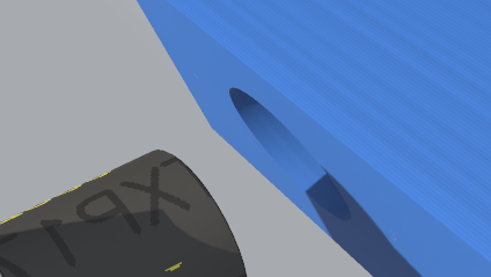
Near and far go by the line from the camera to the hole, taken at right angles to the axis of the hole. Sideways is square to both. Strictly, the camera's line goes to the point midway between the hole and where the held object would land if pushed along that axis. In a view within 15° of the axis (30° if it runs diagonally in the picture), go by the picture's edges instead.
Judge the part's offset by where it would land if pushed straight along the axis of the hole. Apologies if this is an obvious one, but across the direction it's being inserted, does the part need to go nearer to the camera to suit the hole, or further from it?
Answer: further
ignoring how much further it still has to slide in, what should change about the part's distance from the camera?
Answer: make it farther
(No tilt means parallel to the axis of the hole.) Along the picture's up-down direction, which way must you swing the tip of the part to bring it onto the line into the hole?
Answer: Upward
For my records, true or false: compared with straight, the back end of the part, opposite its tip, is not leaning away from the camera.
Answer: True
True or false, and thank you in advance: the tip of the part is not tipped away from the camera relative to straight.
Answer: False
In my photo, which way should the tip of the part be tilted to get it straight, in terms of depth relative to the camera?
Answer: Toward the camera
